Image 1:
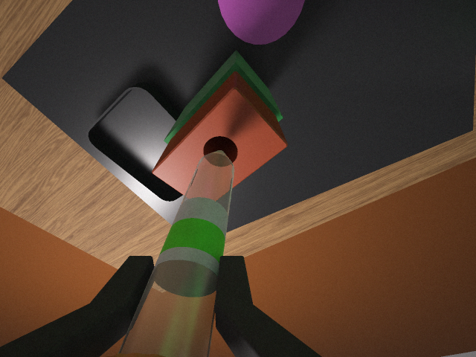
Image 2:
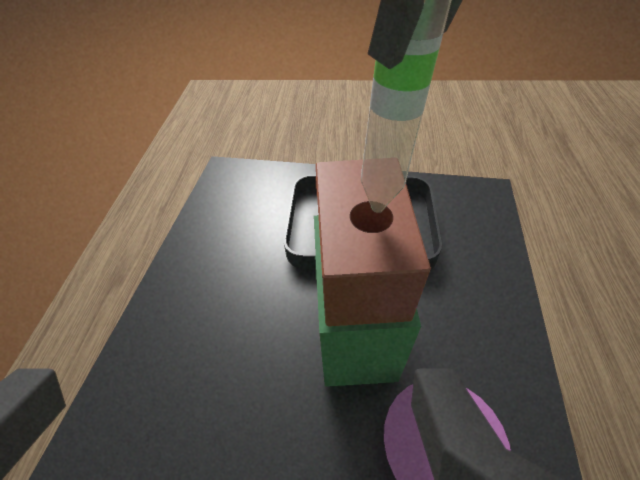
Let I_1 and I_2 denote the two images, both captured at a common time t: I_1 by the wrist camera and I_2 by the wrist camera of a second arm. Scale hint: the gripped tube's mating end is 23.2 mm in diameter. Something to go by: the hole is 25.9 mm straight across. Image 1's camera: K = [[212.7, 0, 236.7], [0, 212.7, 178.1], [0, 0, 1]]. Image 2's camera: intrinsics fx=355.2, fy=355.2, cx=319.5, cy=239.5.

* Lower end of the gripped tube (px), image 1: (220, 153)
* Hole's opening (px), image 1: (220, 152)
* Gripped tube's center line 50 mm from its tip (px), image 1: (207, 200)
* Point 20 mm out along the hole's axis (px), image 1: (218, 166)
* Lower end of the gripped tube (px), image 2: (377, 209)
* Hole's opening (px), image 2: (371, 216)
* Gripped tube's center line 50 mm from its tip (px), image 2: (392, 130)
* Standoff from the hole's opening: 9 mm
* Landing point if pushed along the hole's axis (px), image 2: (376, 220)
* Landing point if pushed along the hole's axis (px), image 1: (221, 147)

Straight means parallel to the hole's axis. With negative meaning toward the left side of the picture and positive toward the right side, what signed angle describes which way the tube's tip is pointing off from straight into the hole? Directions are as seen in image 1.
+4°

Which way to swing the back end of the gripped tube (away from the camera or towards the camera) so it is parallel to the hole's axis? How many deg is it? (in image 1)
0°

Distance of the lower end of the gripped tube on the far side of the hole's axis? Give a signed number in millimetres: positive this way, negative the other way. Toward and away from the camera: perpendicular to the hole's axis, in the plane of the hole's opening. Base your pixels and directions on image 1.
-4

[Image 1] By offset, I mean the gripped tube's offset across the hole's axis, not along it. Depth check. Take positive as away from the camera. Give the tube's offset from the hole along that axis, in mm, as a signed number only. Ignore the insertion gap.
-4
